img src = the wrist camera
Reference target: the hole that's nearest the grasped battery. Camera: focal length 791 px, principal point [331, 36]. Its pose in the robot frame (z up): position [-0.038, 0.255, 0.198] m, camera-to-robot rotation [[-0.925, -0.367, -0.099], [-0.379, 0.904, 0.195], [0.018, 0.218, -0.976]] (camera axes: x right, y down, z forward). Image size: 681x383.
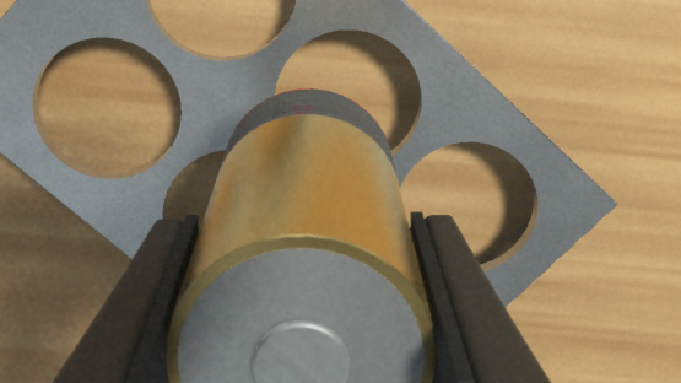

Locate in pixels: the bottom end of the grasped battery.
[308, 168]
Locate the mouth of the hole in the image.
[348, 101]
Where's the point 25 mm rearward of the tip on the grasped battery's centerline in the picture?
[306, 226]
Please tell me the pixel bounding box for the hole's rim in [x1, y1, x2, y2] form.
[274, 30, 421, 170]
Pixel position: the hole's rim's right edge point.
[421, 98]
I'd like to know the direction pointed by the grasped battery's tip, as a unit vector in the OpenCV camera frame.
[-0.01, -0.22, 0.98]
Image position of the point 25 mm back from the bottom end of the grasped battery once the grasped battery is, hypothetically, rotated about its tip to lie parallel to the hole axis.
[306, 226]
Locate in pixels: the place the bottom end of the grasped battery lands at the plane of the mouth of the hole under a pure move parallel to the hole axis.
[309, 112]
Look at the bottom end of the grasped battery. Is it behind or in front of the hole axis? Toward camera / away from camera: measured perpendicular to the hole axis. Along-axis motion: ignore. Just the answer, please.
Behind
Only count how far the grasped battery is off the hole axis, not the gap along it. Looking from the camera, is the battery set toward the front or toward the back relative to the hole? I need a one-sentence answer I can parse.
It is set toward the back.
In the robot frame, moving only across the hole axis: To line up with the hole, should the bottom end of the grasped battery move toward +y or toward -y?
-y
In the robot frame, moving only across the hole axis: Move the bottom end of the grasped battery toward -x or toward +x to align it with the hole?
-x
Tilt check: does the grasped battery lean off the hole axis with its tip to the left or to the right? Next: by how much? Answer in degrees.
0°
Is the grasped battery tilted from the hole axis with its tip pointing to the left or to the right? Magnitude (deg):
0°
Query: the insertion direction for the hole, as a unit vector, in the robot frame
[0.00, 0.00, -1.00]
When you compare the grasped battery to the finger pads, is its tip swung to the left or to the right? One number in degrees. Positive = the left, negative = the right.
0
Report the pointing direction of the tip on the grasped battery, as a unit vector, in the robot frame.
[0.00, 0.00, -1.00]
